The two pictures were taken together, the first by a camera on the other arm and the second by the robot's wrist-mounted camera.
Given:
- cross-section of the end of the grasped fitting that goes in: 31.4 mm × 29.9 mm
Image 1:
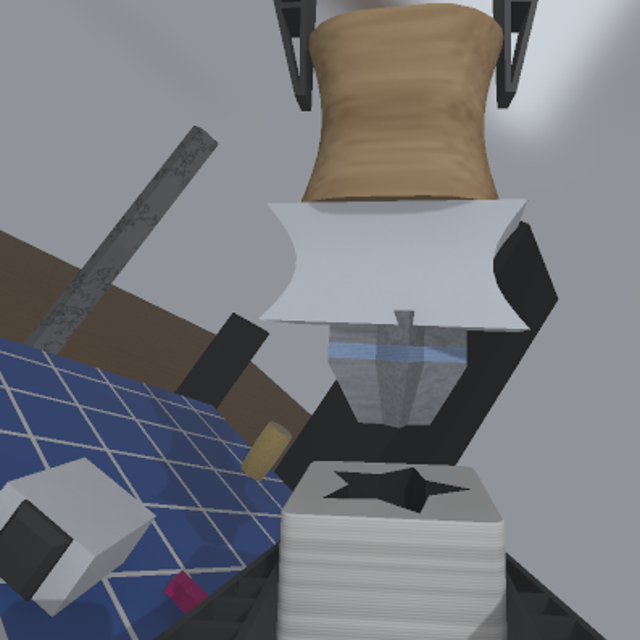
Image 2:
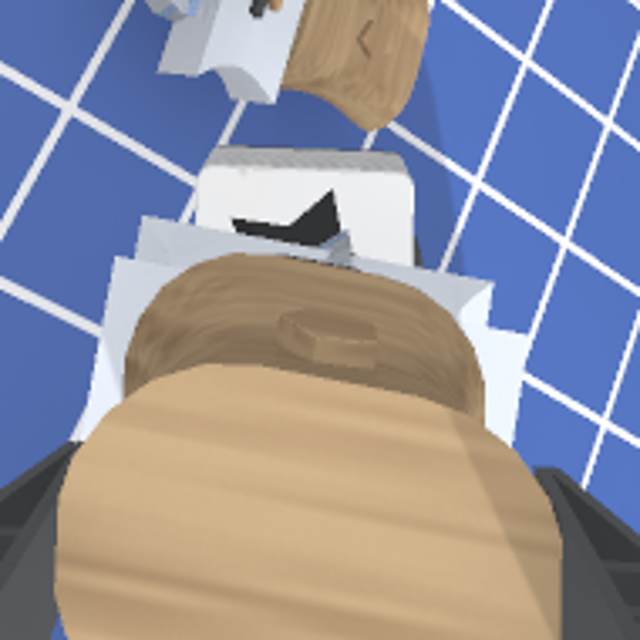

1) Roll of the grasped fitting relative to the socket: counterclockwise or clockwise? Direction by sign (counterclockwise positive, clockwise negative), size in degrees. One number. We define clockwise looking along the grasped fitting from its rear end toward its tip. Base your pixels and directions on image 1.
-9
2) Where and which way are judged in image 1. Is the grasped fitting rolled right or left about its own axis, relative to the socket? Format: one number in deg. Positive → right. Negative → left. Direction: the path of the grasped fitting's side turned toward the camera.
-9
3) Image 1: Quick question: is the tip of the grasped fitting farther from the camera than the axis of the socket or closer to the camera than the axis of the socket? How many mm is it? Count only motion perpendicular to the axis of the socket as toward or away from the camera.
0.6 mm farther
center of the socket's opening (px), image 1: (391, 486)
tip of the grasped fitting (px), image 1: (392, 421)
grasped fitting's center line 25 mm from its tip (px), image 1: (395, 312)
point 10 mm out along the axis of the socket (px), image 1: (392, 439)
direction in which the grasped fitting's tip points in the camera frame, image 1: [-0.04, 0.99, -0.16]
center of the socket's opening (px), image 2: (302, 275)
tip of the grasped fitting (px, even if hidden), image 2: (301, 293)
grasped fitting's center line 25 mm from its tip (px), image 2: (302, 338)
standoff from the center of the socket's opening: 13.9 mm
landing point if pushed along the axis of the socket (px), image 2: (302, 272)
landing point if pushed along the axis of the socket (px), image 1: (391, 485)
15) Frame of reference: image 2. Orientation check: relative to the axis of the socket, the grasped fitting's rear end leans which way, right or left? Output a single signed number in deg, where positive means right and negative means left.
1
